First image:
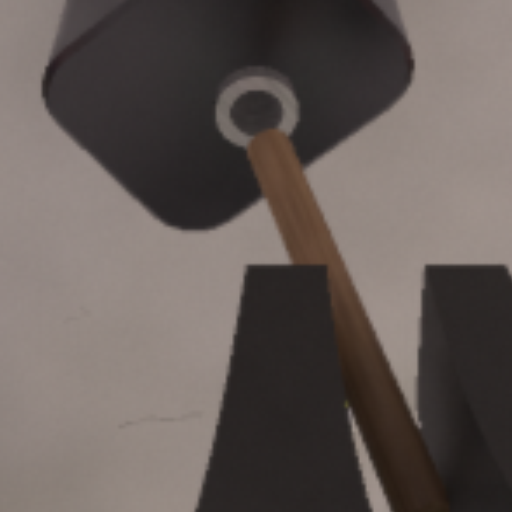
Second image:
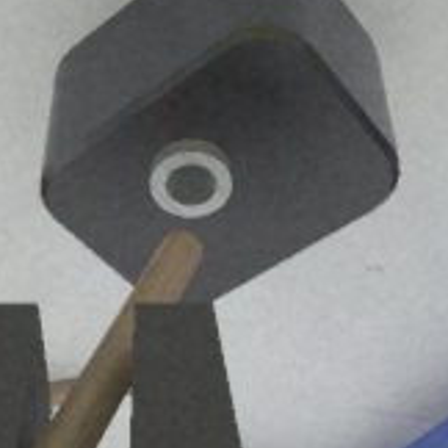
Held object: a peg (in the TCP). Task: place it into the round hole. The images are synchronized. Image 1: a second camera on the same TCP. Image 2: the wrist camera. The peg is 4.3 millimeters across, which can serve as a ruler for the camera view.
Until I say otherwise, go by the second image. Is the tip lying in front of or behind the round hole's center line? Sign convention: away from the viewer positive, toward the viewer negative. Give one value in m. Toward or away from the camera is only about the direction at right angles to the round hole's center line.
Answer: +0.0016

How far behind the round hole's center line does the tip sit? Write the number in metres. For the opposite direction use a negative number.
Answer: +0.0016

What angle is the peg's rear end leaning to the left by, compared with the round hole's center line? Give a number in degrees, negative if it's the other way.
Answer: +15

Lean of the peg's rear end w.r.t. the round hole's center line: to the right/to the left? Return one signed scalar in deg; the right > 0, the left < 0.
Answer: -15

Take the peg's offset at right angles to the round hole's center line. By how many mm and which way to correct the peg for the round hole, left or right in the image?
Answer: 0.8 mm right

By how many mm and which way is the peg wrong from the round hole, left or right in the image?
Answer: 0.8 mm left

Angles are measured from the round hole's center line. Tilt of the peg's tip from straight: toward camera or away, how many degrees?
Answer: Away, 14°

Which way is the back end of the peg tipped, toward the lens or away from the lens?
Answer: Toward the lens
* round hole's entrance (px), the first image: (256, 113)
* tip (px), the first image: (266, 142)
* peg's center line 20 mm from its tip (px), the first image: (336, 308)
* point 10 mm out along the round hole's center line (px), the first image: (259, 167)
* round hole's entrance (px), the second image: (191, 185)
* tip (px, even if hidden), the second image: (183, 247)
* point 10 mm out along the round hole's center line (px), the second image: (191, 247)
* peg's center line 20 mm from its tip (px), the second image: (123, 349)
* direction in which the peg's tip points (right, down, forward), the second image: [0.28, -0.58, 0.76]
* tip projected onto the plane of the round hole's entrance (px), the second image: (183, 197)
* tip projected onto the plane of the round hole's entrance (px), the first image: (264, 100)

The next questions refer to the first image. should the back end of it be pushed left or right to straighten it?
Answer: left

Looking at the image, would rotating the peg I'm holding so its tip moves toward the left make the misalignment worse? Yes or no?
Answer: Yes
